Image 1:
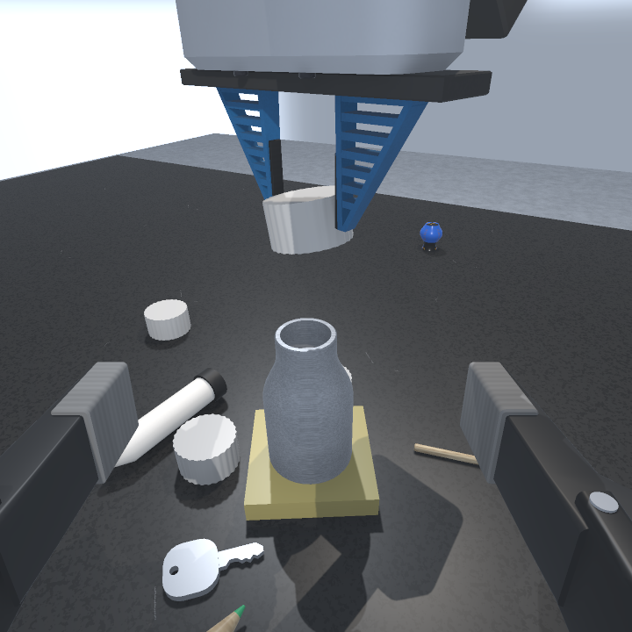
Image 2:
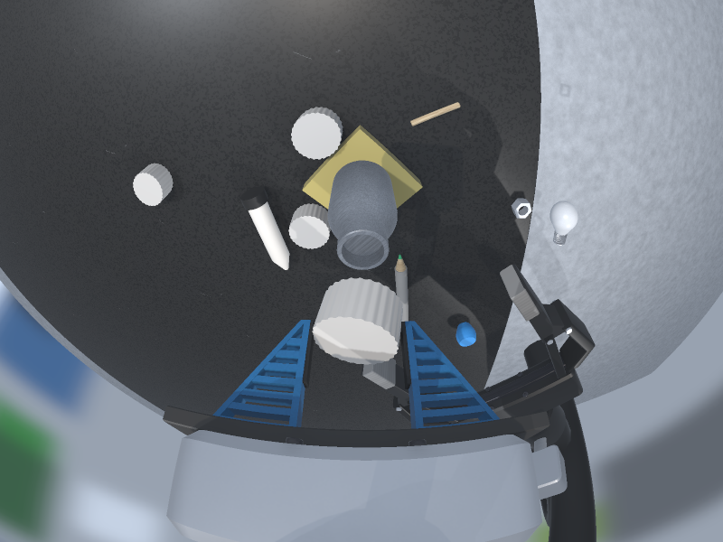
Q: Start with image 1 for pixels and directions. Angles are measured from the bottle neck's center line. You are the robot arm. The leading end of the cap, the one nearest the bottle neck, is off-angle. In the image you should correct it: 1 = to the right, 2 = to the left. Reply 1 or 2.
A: 2
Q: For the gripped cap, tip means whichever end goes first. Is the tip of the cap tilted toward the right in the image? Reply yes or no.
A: yes
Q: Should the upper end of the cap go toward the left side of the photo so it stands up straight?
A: No
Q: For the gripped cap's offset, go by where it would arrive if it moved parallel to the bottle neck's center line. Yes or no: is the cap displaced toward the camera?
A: No
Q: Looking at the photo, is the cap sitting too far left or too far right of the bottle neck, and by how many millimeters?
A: Too far right, 4.3 mm
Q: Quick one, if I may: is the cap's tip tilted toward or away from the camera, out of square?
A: Toward
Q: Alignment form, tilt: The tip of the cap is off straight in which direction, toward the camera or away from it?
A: The tip is off straight by 7° toward the camera.
